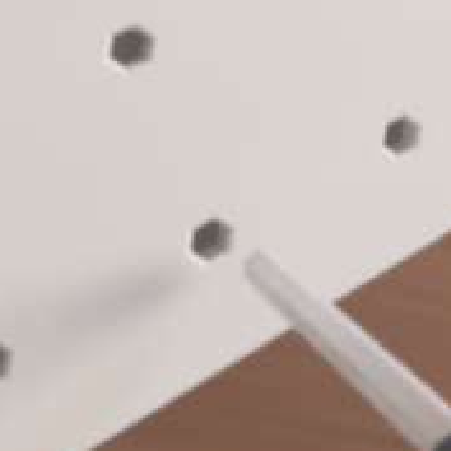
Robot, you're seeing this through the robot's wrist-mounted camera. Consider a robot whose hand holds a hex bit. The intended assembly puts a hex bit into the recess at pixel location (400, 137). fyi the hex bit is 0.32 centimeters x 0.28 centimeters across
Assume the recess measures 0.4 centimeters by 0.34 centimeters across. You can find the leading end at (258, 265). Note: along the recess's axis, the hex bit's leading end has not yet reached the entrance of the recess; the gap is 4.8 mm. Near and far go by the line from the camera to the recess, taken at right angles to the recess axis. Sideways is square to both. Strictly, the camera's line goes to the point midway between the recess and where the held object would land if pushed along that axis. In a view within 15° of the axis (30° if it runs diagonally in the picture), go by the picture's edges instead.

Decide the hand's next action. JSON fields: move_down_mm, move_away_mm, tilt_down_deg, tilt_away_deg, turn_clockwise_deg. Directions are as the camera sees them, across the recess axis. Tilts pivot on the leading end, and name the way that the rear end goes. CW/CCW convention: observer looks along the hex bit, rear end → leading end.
{"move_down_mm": -16.3, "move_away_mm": 8.1, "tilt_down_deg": -2, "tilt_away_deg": -3, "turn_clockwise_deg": 10}

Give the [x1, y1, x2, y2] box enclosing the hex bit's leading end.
[242, 248, 273, 282]

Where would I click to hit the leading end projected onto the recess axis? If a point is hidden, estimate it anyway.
(420, 144)

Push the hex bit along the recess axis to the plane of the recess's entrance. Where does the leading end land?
(243, 253)

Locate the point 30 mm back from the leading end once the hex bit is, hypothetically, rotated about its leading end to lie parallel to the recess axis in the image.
(385, 368)
